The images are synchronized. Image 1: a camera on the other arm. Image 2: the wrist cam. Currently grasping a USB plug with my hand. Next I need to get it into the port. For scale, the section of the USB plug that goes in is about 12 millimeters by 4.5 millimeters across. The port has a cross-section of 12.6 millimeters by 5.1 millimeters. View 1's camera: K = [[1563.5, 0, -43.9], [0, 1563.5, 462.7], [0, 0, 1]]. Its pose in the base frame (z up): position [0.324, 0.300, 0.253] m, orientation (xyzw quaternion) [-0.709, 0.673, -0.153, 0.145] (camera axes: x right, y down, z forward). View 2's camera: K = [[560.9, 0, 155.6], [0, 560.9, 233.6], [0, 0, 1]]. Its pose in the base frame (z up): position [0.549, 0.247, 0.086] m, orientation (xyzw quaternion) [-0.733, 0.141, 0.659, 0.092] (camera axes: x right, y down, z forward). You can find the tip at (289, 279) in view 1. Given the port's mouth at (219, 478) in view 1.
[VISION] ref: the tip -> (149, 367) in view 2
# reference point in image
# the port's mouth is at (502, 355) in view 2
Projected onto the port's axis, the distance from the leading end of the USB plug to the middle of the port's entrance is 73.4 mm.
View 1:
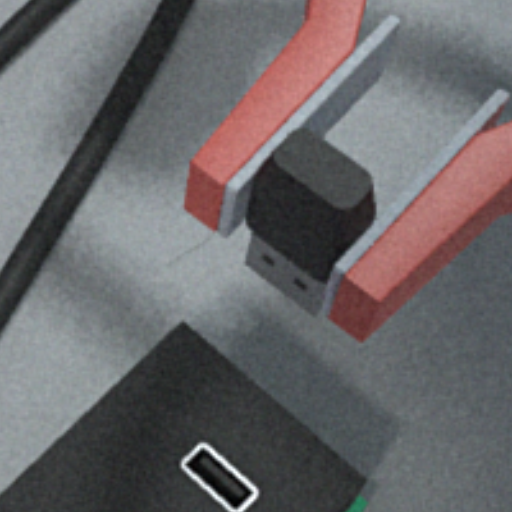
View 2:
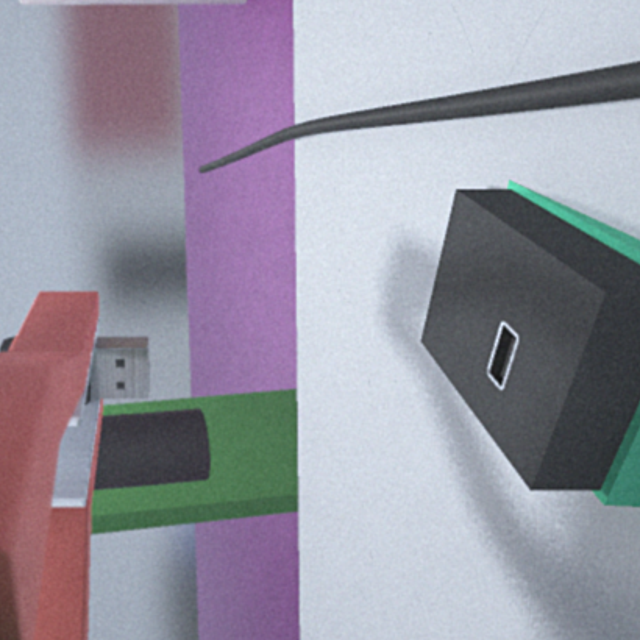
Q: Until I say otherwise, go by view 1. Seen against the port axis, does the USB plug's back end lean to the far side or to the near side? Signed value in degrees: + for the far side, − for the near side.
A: 0
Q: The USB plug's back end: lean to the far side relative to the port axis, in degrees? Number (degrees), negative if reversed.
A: 0
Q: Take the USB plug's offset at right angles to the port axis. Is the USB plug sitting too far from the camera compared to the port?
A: Yes
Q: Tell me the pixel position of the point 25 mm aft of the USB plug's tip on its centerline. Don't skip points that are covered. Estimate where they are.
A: (317, 185)
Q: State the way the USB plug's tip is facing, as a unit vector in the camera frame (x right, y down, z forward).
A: [0.07, 0.33, 0.94]
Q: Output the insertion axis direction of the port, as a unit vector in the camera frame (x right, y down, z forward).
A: [0.07, 0.33, 0.94]
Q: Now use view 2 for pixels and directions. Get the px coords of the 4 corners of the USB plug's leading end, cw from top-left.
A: (149, 336), (149, 385), (149, 399), (149, 348)
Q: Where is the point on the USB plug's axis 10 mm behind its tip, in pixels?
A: (99, 367)
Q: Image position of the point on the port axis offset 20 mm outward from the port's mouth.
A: (406, 355)
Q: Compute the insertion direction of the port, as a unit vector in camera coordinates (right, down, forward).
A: [1.00, 0.00, 0.00]
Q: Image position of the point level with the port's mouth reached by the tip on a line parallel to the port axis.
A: (513, 367)
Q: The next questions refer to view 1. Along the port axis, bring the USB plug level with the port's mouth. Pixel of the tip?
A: (234, 462)
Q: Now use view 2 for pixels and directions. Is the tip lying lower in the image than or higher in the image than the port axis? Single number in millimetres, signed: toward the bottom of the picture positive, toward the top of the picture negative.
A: 2.4
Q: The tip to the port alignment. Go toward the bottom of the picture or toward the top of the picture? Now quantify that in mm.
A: up, 2.4 mm
